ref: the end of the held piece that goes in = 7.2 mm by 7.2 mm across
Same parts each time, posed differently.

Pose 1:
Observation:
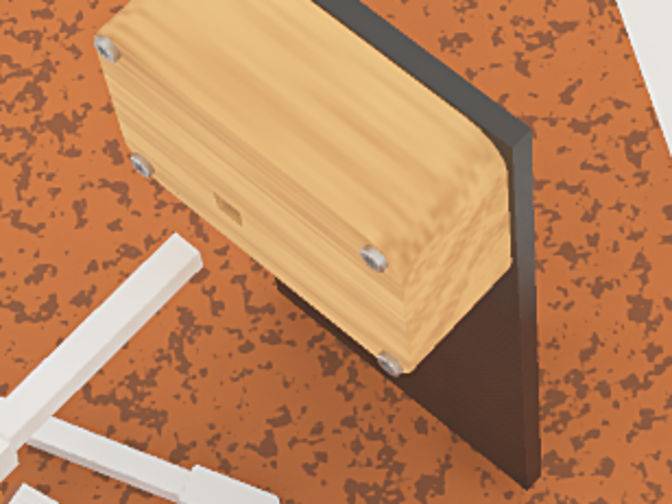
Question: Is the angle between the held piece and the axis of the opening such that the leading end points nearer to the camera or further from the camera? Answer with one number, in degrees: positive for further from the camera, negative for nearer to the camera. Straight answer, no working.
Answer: 0
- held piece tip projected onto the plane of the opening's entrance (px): (228, 210)
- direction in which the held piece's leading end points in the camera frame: [0.64, -0.67, 0.38]
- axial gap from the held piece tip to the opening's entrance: 1.2 cm

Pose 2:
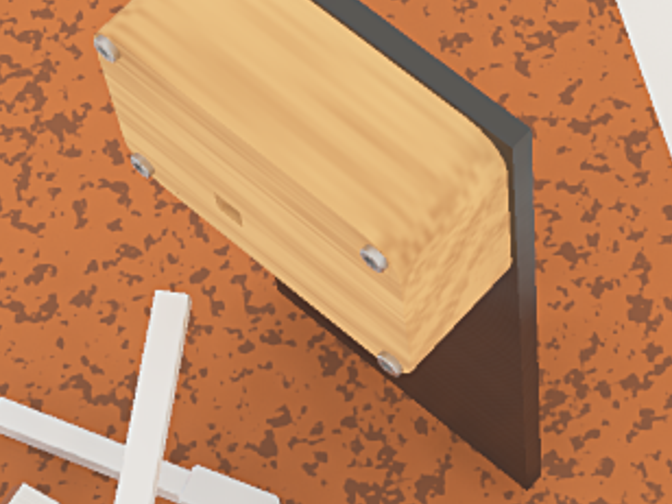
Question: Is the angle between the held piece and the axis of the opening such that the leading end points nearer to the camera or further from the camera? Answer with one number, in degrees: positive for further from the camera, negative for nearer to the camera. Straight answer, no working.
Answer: 5
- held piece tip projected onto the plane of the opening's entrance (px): (235, 235)
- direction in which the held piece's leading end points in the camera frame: [0.13, -0.93, 0.34]
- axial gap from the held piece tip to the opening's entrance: 1.9 cm

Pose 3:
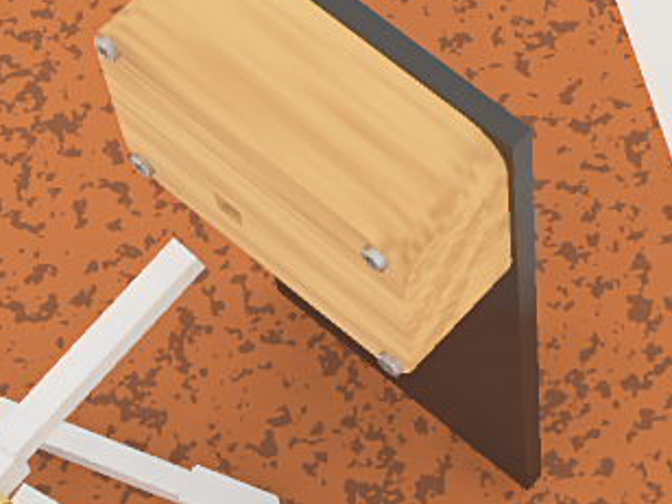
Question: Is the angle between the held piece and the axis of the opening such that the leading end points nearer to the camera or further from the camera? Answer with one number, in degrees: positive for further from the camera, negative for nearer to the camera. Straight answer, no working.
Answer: -13
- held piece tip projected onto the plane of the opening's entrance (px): (229, 212)
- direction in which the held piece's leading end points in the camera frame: [0.66, -0.73, 0.15]
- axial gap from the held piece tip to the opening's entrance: 1.2 cm

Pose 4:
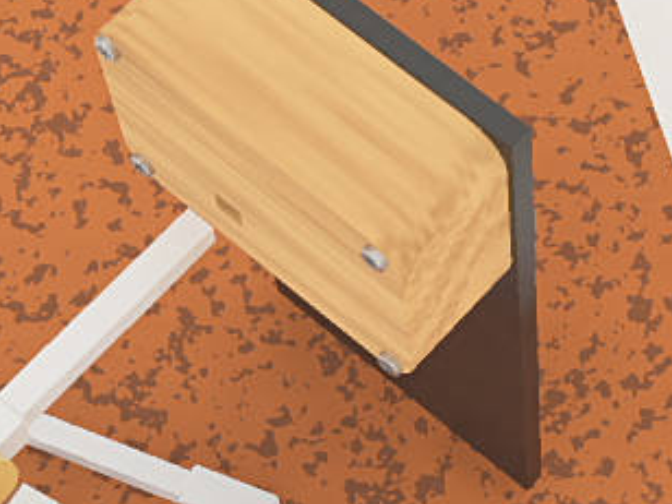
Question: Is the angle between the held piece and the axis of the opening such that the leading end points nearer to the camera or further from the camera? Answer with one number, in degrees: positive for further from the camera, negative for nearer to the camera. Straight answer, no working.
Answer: 0
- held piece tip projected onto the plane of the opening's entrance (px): (226, 200)
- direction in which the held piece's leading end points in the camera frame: [0.64, -0.67, 0.38]
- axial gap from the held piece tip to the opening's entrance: 0.7 cm

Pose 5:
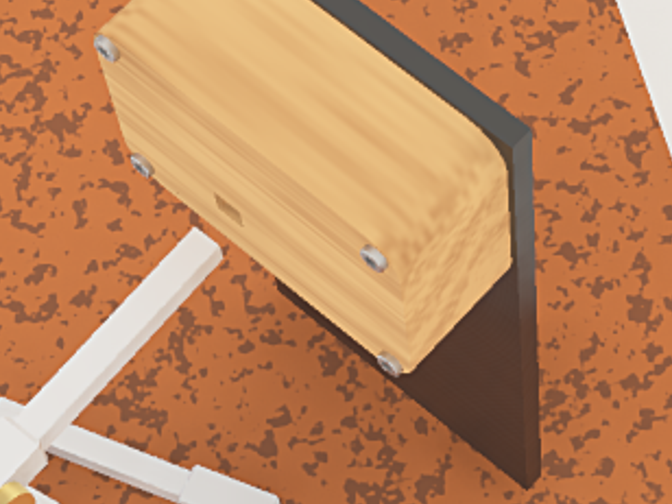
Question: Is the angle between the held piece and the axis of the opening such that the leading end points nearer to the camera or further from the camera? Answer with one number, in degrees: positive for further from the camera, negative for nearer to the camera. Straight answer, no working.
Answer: -1
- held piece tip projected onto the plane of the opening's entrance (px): (235, 216)
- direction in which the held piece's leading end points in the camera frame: [0.62, -0.70, 0.36]
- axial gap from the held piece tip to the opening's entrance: 0.8 cm

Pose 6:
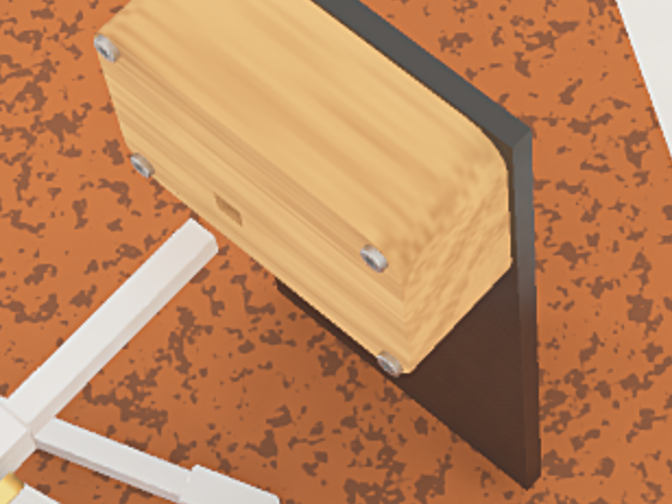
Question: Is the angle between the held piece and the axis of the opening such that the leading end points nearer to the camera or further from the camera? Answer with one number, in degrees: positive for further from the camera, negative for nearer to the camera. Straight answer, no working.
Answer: 0
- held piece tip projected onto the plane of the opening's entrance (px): (228, 210)
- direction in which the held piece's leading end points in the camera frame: [0.64, -0.67, 0.38]
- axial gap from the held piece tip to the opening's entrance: 0.7 cm

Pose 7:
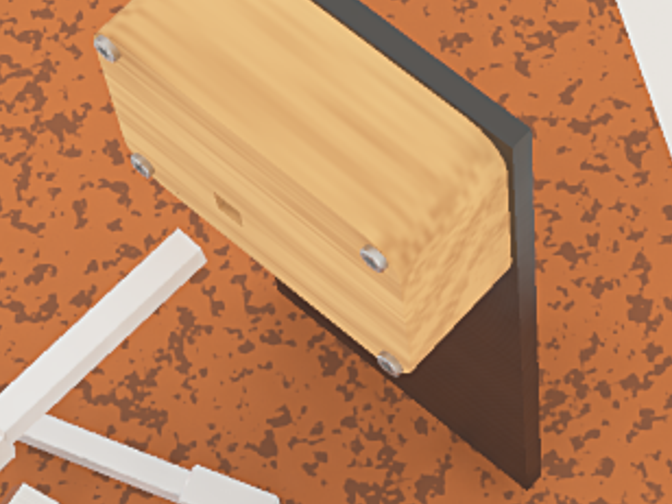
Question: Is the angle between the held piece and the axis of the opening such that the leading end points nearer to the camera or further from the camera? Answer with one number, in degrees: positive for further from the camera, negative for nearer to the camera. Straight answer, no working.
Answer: -5
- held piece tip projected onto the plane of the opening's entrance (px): (228, 209)
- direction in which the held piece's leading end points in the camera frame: [0.69, -0.66, 0.30]
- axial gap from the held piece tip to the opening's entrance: 1.1 cm

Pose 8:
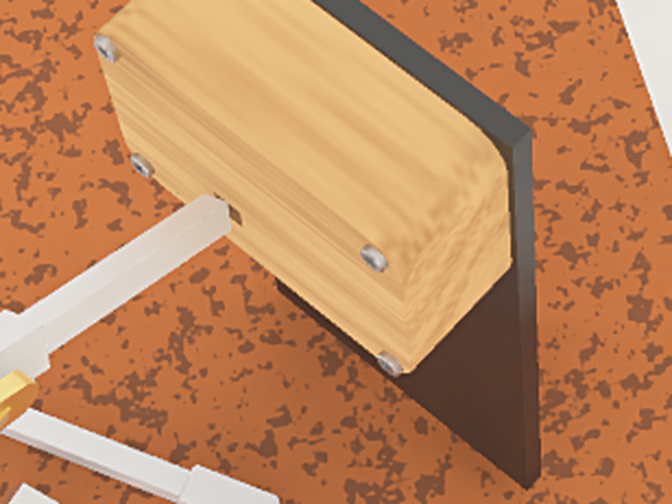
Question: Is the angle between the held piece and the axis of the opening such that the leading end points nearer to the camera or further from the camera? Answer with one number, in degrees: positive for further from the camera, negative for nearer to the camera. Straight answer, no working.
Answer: 23
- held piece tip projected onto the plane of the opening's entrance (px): (223, 205)
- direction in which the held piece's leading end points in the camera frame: [0.57, -0.41, 0.71]
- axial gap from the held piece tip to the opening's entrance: 0.2 cm
